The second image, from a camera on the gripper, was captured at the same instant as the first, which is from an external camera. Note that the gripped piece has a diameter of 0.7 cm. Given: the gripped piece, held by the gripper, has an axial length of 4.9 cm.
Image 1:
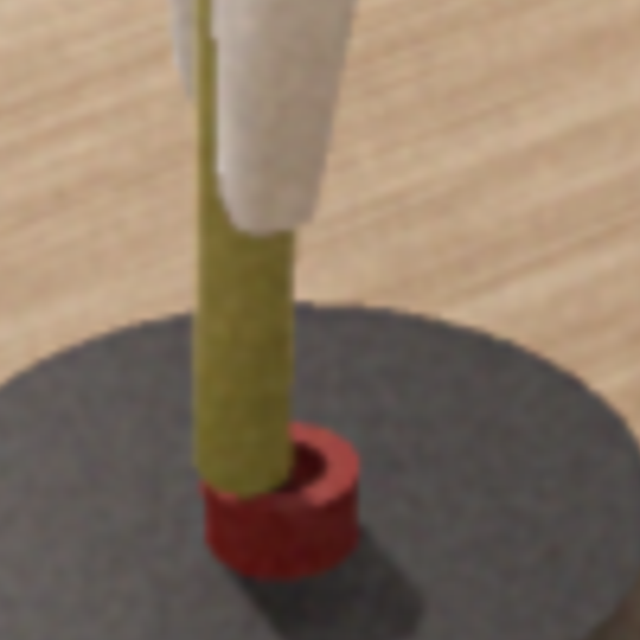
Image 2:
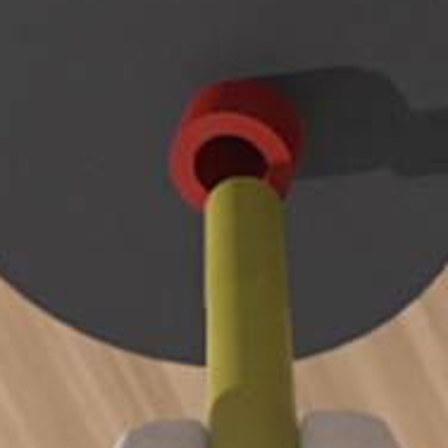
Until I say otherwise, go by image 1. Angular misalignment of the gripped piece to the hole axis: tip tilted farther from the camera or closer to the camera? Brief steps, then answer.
Tip at (243, 461)
20 mm back along its center line: (246, 259)
If it were straight, that would be at (233, 227)
The difference has a component of 27.5 px closer to the camera
At about 7.15 px/mm, that's 27.5 / 7.15 = 3.8 mm
Its back end leans asin(3.8 / 20) = 11° that way, so its tip points farther from the camera
So: farther
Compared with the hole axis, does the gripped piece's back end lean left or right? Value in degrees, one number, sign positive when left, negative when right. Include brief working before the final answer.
Tip at (243, 461)
20 mm back along its center line: (246, 259)
If it were straight, that would be at (233, 227)
The difference has a component of 11.7 px right
At about 14.16 px/mm, that's 11.7 / 14.16 = 0.8 mm
Its back end leans asin(0.8 / 20) = 2° that way, so its tip points left
So: -2
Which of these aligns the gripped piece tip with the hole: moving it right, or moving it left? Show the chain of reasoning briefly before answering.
Tip at (243, 461), hole at (280, 466)
Gap along the axis ≈ 2.0 mm
Pushed straight in, it lands at (244, 483)
Its miss has a component of 36.6 px left
Scale that way ≈ 13.41 px/mm
Offset = 36.6 / 13.41 = 2.7 mm
So: right
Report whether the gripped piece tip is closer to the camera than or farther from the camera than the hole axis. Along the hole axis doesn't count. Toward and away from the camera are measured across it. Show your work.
Image 1: tip at (243, 461), hole at (280, 466)
Image 2: tip at (243, 210), hole at (230, 168)
Let g be the gap along the axis, d the offset away from image 1's camera, and s the offset to the right in image 1
s ≈ -2.7 mm
In image 1 it looks 0.5 mm out along the axis: 0.83 g + 0.56 d = 0.5
In image 2 it looks 2.3 mm across the axis (right is positive): -1.0 d - 0.09 s = 2.3
Solving: g = 2.0 mm, d = -2.1 mm
So: closer
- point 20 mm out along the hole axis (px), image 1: (272, 235)
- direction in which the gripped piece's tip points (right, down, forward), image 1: [0.00, 0.74, 0.67]
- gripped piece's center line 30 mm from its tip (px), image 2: (253, 433)
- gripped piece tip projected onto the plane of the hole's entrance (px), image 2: (247, 197)
